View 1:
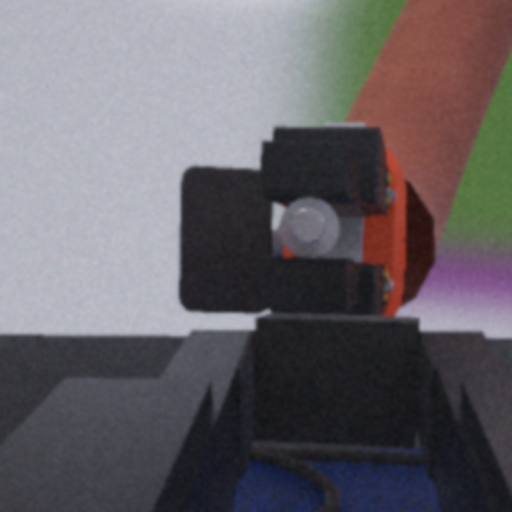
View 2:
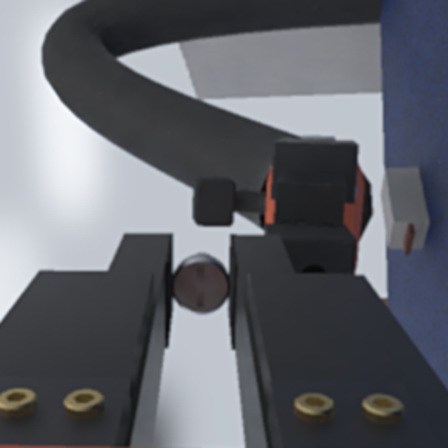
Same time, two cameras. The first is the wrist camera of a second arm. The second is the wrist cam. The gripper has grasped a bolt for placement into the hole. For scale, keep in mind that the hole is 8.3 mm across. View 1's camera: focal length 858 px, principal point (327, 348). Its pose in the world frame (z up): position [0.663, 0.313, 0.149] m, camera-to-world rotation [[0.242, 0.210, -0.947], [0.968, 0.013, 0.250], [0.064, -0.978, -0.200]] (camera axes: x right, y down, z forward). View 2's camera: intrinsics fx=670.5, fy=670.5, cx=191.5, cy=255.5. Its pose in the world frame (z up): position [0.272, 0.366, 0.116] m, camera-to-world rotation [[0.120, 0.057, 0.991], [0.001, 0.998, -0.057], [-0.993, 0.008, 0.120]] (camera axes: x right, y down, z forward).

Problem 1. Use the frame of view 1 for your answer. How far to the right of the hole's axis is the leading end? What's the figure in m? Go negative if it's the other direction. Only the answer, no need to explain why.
-0.0030
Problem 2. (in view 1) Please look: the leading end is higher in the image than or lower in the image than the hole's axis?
higher
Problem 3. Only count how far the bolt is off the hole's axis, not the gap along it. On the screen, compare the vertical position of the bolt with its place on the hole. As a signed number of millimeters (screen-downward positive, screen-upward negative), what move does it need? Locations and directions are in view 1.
+33.7 mm
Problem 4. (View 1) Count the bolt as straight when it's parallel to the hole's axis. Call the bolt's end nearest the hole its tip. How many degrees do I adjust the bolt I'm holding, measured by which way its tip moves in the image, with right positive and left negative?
-7°
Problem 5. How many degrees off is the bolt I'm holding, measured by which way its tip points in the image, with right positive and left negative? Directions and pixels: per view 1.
7°
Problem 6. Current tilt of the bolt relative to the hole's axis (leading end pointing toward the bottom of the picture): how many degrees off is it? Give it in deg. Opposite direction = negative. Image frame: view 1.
1
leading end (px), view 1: (307, 225)
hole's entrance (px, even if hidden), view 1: (320, 373)
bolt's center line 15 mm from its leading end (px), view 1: (308, 227)
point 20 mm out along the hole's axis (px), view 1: (330, 363)
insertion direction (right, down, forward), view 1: [-0.12, 0.10, -0.99]
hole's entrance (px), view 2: (313, 277)
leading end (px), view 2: (202, 264)
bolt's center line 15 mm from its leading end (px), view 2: (201, 275)
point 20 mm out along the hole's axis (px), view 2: (325, 302)
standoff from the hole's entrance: 0.0006 m
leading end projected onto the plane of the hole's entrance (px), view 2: (202, 263)
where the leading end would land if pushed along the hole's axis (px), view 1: (307, 225)
